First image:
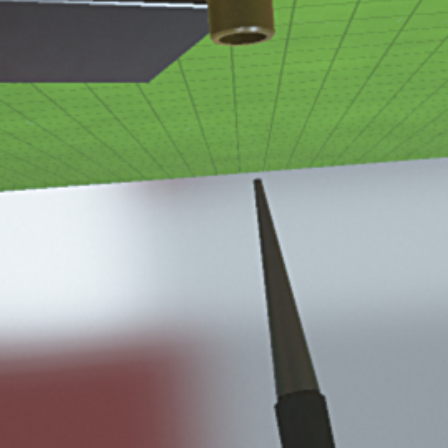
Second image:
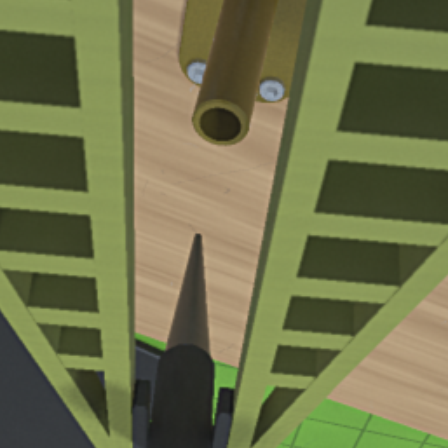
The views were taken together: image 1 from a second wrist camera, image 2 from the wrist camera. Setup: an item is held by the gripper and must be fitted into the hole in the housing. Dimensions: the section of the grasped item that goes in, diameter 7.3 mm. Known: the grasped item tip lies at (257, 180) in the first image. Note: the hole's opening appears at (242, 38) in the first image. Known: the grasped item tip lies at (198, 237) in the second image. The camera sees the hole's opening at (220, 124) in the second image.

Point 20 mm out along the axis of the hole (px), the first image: (252, 163)
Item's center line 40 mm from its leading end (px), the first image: (300, 405)
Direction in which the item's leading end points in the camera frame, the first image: [-0.18, -0.95, 0.25]
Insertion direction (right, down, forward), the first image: [-0.08, -0.99, -0.11]
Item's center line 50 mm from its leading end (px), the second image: (182, 414)
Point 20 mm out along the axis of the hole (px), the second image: (200, 205)
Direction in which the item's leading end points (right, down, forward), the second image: [0.06, -0.66, 0.75]
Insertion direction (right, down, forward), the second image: [0.19, -0.86, 0.46]
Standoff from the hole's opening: 22.3 mm
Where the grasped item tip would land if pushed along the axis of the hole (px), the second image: (219, 147)
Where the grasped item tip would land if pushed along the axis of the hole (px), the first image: (246, 45)

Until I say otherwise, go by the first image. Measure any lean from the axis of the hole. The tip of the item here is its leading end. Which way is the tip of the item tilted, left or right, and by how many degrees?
Left, 5.8 degrees

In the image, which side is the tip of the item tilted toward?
Left

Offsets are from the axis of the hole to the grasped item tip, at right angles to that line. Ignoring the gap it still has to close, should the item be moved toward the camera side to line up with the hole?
Yes

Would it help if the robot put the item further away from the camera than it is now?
No

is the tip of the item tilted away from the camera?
yes

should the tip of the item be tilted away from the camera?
no

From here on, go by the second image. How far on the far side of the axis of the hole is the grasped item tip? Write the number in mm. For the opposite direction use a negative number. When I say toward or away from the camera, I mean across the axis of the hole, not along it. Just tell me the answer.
5.2

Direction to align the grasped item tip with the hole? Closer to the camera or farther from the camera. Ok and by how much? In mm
Closer, 5.2 mm
